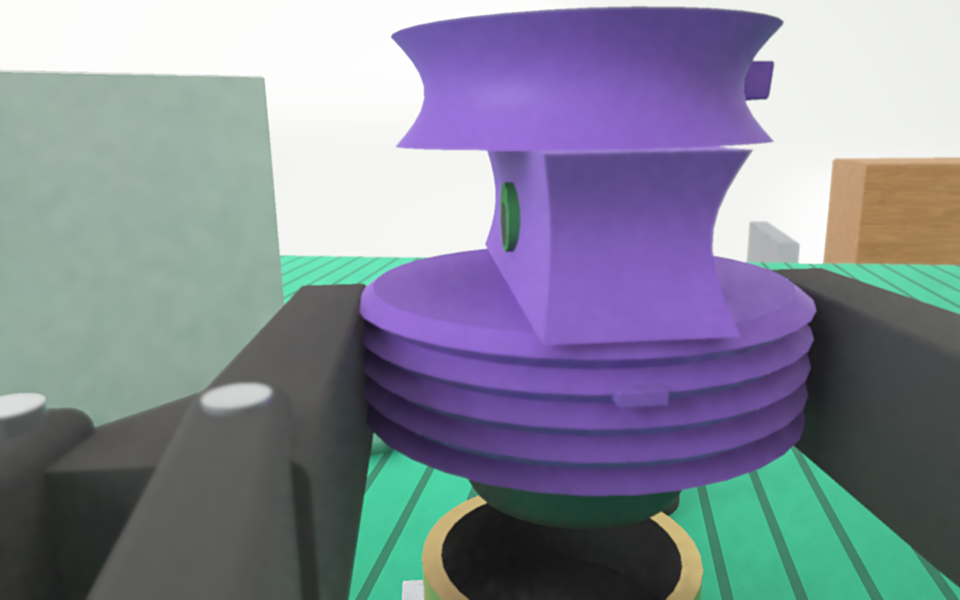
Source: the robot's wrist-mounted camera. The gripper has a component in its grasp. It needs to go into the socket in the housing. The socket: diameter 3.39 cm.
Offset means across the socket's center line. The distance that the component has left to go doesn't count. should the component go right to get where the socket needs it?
no
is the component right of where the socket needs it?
yes
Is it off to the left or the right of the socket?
right
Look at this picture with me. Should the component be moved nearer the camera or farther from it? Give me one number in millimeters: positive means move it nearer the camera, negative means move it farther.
+1.8 mm
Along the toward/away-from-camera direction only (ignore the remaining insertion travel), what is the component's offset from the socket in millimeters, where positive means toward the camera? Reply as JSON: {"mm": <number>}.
{"mm": -1.8}
